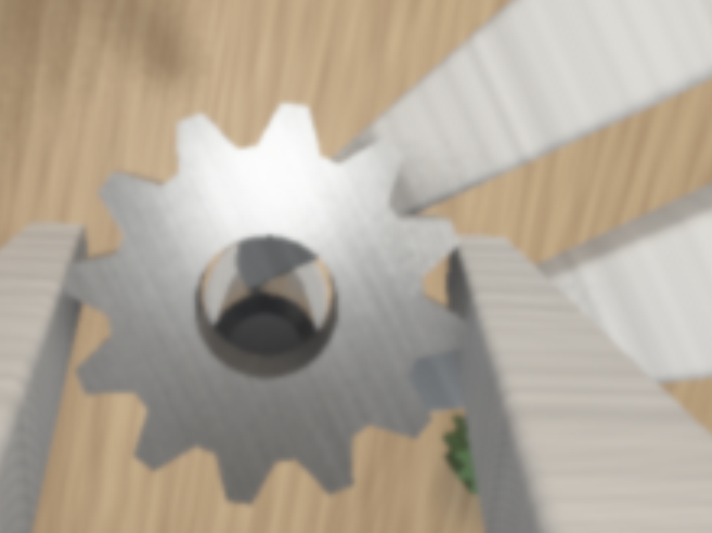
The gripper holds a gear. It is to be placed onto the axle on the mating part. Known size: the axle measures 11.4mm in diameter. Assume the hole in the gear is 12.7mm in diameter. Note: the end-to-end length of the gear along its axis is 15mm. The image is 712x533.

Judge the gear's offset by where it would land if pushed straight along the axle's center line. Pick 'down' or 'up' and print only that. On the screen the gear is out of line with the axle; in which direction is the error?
up

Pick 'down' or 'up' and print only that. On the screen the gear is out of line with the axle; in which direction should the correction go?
down

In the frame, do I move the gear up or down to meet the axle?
down
